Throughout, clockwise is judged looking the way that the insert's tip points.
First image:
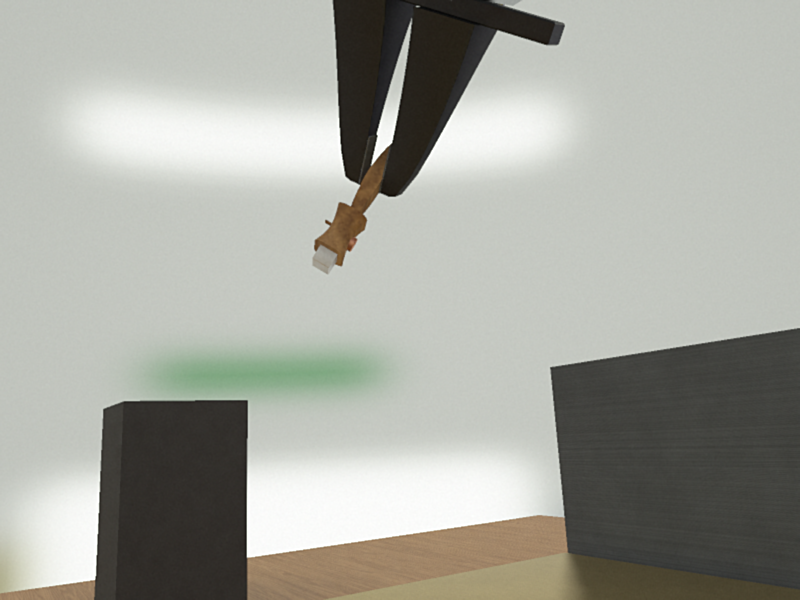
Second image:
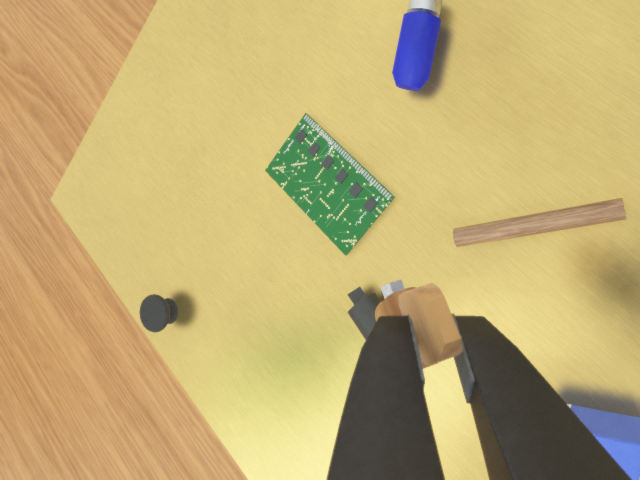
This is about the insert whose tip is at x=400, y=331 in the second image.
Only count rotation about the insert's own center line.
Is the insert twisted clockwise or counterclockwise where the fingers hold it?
Counterclockwise
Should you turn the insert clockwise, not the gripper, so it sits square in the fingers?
Yes
